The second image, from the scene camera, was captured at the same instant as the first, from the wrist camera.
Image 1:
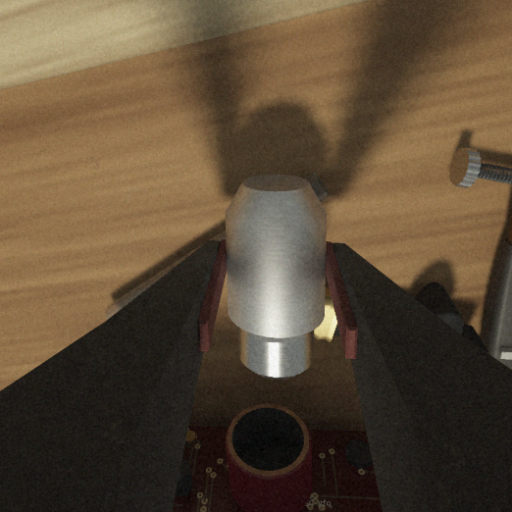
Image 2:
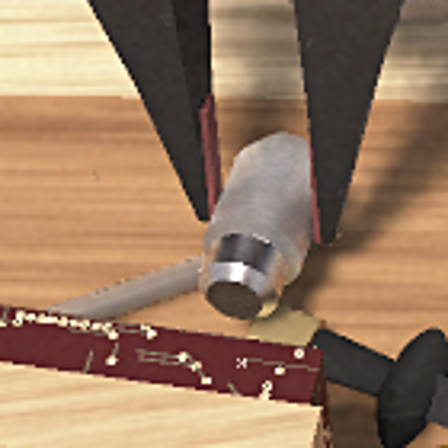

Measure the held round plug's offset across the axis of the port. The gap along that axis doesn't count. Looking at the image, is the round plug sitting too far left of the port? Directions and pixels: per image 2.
No
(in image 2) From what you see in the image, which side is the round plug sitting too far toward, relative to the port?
The right
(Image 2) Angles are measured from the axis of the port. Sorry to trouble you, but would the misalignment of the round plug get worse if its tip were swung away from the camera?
No
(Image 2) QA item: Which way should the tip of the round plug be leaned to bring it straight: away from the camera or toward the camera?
The tip should be leaned 6° away from the camera.
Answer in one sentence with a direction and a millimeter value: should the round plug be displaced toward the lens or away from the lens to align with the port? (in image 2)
It should be displaced 2.0 mm away from the lens.
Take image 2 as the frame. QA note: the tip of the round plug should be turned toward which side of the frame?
Right
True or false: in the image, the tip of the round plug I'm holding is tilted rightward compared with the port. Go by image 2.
False
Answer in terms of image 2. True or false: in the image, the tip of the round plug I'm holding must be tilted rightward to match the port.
True
